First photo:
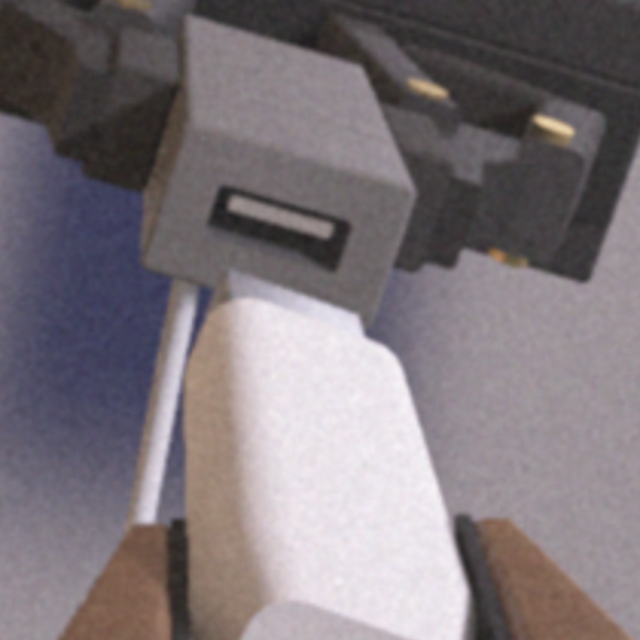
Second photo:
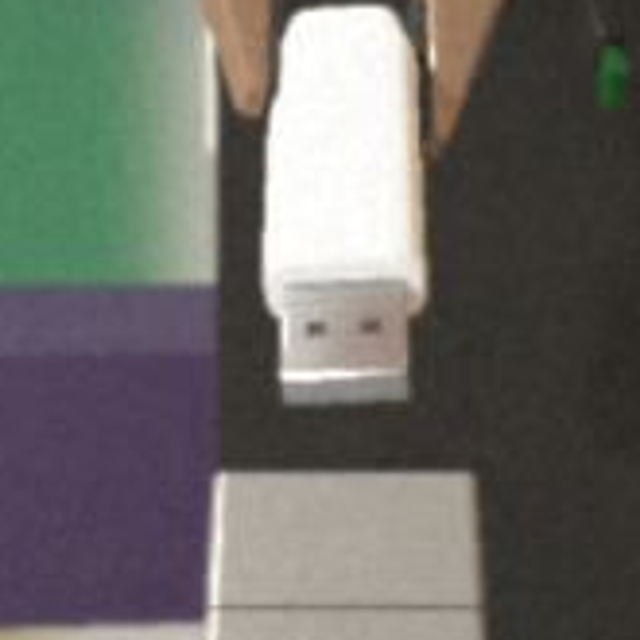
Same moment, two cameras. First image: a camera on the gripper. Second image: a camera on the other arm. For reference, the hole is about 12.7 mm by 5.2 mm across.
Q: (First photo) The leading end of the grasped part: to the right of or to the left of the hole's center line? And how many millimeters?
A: left, 0.9 mm

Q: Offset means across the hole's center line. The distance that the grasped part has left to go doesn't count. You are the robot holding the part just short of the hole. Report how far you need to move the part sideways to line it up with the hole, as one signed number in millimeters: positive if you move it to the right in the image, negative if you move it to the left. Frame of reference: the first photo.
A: +0.9 mm

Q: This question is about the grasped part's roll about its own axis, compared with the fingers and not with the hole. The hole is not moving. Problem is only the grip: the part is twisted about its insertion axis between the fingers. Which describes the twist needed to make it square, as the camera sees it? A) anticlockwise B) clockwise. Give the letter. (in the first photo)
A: A

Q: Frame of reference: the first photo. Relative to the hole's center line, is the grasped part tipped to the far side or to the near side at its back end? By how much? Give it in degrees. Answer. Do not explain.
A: 0°

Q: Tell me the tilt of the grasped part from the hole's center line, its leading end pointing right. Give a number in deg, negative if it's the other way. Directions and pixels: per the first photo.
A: 0

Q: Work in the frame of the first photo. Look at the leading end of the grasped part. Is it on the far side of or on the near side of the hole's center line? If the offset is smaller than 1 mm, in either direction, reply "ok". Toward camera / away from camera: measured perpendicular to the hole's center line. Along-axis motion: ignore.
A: far side

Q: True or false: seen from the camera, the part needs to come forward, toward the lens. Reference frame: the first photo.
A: True
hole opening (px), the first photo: [278, 229]
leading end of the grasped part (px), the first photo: [282, 315]
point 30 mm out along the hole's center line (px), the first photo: [303, 369]
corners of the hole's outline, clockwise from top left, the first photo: [220, 182], [353, 222], [336, 274], [202, 236]
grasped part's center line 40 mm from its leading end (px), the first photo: [326, 580]
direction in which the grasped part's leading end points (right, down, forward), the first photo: [-0.02, -0.16, 0.99]
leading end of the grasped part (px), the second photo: [345, 389]
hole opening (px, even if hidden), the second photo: [345, 516]
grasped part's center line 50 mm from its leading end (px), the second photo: [345, 41]
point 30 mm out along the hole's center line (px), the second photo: [345, 262]
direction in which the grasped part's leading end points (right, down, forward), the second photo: [0.00, 0.83, -0.56]
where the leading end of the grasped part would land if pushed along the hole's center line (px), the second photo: [345, 527]
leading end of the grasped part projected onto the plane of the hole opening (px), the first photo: [271, 248]
